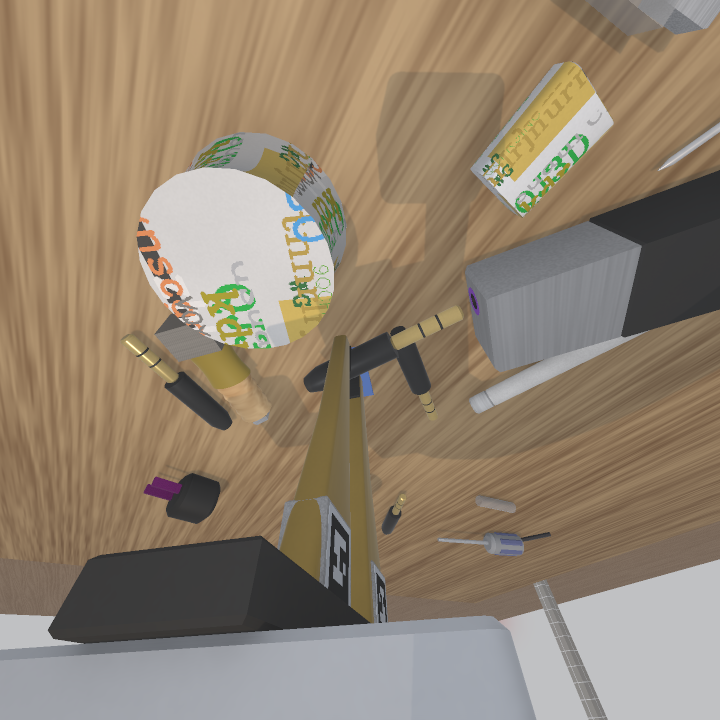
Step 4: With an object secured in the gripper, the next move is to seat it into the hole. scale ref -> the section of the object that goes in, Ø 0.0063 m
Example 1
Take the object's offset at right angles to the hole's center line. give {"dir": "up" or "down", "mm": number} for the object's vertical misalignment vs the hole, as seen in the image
{"dir": "down", "mm": 2.1}
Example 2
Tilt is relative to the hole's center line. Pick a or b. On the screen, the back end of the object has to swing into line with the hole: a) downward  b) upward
b
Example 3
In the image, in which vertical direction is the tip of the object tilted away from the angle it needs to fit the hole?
Up
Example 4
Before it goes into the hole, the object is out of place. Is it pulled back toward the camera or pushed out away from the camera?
Pulled back
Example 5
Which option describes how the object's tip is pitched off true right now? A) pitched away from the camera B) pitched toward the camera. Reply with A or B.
B
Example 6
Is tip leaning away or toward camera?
toward
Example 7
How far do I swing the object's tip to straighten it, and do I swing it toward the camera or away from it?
2°, away from the camera
